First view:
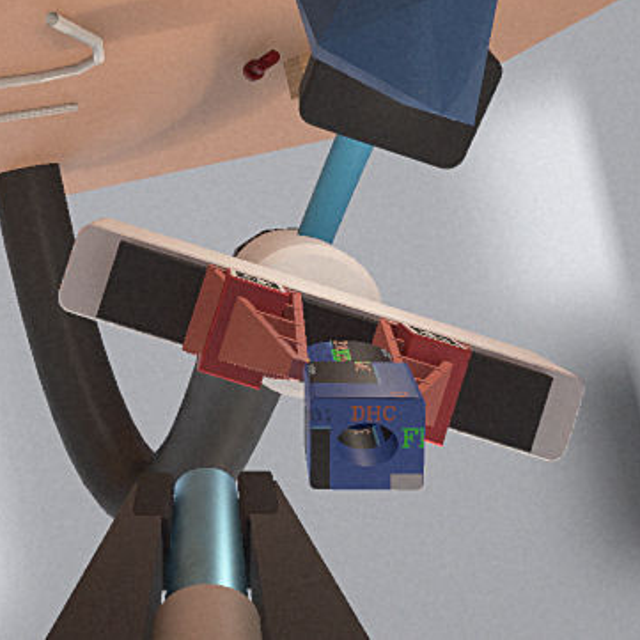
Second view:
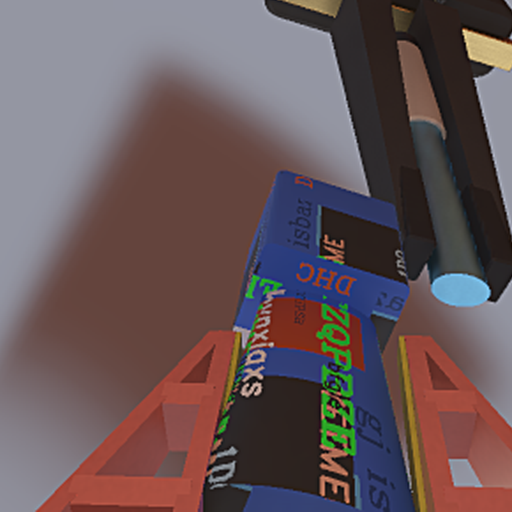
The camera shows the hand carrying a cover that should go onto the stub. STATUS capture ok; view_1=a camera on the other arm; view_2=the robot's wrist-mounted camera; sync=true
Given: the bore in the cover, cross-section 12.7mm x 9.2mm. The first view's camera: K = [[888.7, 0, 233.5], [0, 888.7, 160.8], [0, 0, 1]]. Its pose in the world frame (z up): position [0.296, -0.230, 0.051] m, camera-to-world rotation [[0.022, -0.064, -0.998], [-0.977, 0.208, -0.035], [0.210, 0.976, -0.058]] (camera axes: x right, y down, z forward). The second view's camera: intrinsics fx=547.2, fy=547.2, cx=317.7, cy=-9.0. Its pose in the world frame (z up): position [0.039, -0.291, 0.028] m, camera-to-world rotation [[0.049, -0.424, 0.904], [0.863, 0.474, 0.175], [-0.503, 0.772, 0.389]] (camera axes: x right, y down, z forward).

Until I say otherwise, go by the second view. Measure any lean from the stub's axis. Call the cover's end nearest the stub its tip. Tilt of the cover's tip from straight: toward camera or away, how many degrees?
Away, 9°

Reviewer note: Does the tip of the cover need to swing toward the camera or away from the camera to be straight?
The tip needs to swing 9° toward the camera.

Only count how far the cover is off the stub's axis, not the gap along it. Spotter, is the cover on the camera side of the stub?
Yes

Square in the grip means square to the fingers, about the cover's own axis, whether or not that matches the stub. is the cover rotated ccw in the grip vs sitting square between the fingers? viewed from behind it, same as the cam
no

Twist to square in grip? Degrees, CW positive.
-18°

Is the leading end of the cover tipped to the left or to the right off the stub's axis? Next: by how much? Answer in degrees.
Left, 1°

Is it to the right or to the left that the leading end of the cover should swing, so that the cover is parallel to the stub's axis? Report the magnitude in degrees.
Right, 1°

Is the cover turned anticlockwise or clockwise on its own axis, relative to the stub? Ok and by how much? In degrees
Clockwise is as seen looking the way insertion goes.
0°
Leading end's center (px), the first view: (367, 444)
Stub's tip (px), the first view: (205, 490)
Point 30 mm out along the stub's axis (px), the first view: (205, 443)
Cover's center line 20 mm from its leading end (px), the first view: (355, 404)
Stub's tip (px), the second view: (460, 290)
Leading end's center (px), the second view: (321, 229)
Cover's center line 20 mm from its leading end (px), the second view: (318, 315)
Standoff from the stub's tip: 2.1 mm
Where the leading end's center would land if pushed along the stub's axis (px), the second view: (321, 221)
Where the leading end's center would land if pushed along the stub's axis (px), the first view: (369, 447)
